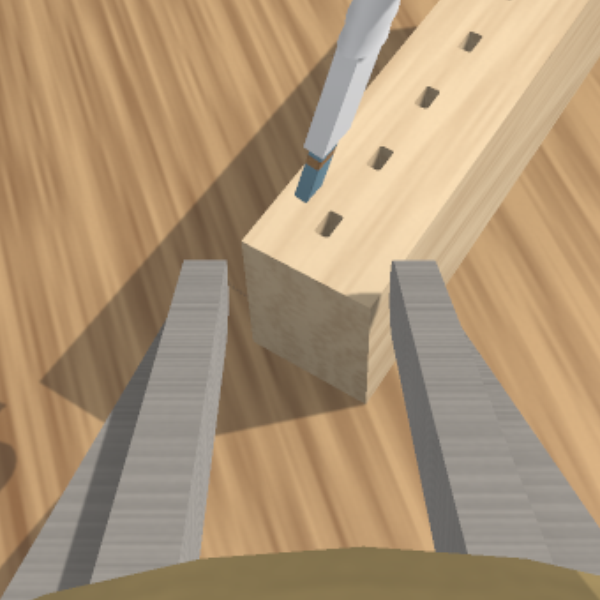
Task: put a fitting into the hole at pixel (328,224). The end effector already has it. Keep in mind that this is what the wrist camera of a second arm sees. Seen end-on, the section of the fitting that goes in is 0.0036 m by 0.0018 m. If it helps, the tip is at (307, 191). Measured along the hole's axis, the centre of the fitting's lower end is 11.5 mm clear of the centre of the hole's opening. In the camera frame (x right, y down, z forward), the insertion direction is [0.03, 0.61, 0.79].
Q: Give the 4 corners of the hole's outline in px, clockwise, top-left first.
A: (330, 210), (344, 217), (327, 238), (313, 231)

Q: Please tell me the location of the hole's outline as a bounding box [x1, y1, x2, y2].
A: [313, 210, 344, 238]

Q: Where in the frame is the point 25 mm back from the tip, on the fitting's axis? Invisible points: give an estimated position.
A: (363, 36)

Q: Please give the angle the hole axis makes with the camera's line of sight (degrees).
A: 37°

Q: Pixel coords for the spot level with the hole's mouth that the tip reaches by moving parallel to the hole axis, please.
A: (309, 249)

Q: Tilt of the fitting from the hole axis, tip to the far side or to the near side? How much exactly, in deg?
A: 0°

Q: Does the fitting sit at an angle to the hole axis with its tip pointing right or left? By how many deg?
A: left, 14°

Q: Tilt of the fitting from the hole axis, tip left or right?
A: left

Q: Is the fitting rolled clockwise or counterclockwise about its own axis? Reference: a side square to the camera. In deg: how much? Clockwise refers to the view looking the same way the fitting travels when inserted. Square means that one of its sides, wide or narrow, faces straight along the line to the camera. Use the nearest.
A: clockwise, 17°

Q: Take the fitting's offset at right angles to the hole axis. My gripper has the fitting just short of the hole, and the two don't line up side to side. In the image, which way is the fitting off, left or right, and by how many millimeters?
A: Left, 2 mm

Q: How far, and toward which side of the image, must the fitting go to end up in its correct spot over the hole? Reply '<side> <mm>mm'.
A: right 2mm

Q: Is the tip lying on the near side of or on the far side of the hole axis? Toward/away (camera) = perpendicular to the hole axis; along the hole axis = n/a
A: near side
